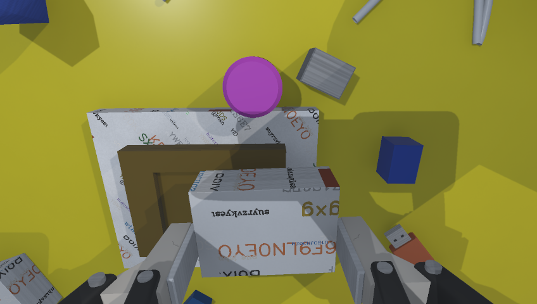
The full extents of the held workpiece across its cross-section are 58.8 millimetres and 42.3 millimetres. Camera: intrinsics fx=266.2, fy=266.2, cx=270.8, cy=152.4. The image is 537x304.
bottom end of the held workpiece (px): x=266, y=208
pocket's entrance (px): x=217, y=211
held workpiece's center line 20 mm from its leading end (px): x=266, y=234
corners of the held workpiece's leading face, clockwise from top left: x=200, y=170, x=328, y=165, x=325, y=241, x=211, y=246
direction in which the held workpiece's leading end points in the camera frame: [-0.02, -0.35, 0.94]
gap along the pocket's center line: 14 mm
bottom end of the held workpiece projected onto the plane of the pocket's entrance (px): x=266, y=194
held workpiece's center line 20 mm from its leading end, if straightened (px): x=266, y=233
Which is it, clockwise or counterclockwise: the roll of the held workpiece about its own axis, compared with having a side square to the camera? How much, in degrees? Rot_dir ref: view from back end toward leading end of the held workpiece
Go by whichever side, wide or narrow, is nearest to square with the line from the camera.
counterclockwise, 2°
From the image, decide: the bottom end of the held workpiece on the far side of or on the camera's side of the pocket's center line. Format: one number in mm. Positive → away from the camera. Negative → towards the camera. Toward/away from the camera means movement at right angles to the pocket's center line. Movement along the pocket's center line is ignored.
-15
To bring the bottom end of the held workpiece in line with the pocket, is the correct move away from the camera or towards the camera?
away
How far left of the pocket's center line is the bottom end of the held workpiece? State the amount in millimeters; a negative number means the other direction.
-25
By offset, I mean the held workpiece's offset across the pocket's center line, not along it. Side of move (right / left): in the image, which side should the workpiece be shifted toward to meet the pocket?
Left
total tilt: 1°
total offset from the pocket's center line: 29 mm
